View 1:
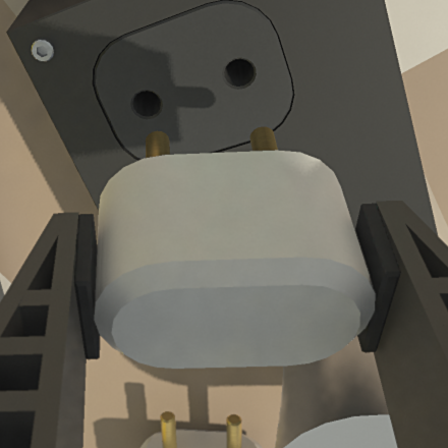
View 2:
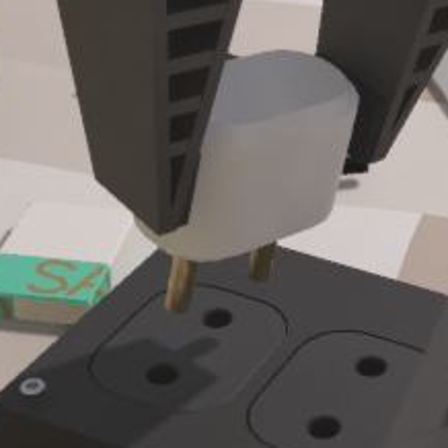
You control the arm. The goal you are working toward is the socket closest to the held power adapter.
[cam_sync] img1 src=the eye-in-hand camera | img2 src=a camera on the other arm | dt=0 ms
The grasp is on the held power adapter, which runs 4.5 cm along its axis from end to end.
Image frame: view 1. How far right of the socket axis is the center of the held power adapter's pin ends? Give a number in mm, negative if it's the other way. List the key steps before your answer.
Tip at (209, 136), socket at (191, 89)
Gap along the axis ≈ 12.2 mm
Pushed straight in, it lands at (211, 107)
Its miss has a component of 21.0 px right
Scale that way ≈ 5.15 px/mm
Offset = 21.0 / 5.15 = 4.1 mm
Answer: +4.1
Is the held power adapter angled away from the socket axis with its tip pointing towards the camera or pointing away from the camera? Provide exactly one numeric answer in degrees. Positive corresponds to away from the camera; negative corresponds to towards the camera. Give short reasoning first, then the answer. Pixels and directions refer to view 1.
Tip at (209, 136)
30 mm back along its center line: (224, 254)
If it were straight, that would be at (202, 231)
The difference has a component of 22.4 px away from the camera
At about 5.32 px/mm, that's 22.4 / 5.32 = 4.2 mm
Its rear end leans asin(4.2 / 30) = 8° that way, so its tip points towards the camera
Answer: -8
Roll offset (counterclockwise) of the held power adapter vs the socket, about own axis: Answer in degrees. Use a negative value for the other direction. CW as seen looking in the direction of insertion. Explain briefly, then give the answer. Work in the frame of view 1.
Across its tip, its midline runs from (145, 139) to (273, 134)
Matched to the socket, that would run from (150, 157) to (271, 115)
So it's rolled about 21° clockwise
Answer: -21
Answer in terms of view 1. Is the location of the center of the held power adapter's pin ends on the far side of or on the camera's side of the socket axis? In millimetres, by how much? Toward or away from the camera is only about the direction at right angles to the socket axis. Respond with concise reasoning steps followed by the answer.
View 1: tip at (209, 136), socket at (191, 89)
View 2: tip at (218, 292), socket at (190, 345)
Let g be the gap along the axis, d the offset away from view 1's camera, and s the offset to the right in view 1
s ≈ 4.1 mm
In view 1 it looks 8.1 mm out along the axis: 0.42 g + 0.91 d - 0.03 s = 8.1
In view 2 it looks 9.2 mm out along the axis: 0.8 g - 0.51 d + 0.33 s = 9.2
Solving: g = 12.0 mm, d = 3.5 mm
Answer: 3.5 mm to the far side
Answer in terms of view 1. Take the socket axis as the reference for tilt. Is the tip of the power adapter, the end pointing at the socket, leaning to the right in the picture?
No
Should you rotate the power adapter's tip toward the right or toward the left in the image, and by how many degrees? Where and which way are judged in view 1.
Toward the right, 7°
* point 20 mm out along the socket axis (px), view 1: (185, 138)
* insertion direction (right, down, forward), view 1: [0.14, -0.58, 0.80]
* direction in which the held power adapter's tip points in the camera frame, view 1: [0.01, -0.70, 0.72]
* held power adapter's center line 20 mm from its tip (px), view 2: (236, 203)
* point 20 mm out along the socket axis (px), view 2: (187, 256)
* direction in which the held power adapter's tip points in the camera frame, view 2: [-0.25, 0.84, 0.48]
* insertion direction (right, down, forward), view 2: [-0.06, 0.88, 0.48]
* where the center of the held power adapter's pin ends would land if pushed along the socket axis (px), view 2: (219, 345)
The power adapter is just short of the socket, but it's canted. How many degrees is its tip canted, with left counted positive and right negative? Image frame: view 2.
+10°
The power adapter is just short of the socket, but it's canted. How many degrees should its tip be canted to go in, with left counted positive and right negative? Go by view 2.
-10°
